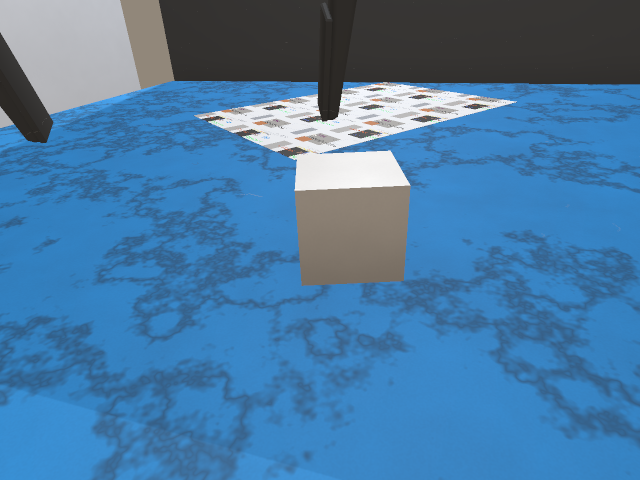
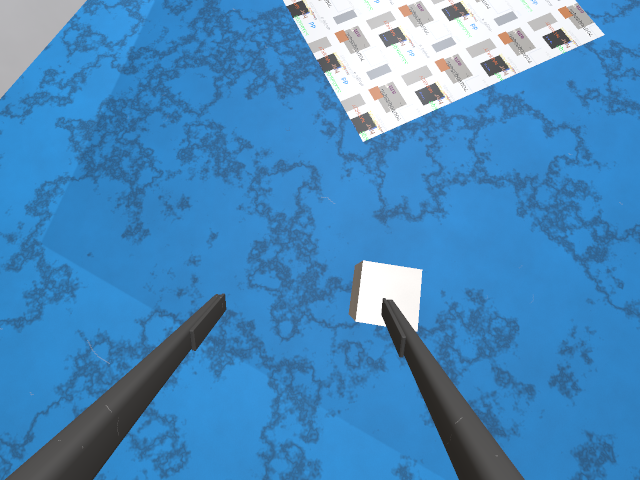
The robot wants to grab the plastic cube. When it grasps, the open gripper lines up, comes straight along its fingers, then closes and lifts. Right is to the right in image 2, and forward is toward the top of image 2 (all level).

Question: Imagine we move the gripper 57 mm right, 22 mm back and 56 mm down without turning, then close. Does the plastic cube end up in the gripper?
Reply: No.

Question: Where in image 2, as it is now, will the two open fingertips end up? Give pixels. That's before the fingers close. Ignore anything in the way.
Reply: (320, 325) and (436, 328)

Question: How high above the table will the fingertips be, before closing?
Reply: 12 mm

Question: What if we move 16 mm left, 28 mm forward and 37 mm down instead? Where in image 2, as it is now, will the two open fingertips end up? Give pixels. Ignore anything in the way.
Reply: (227, 261) and (347, 265)

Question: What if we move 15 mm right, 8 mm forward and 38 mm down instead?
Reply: (265, 288) and (388, 291)
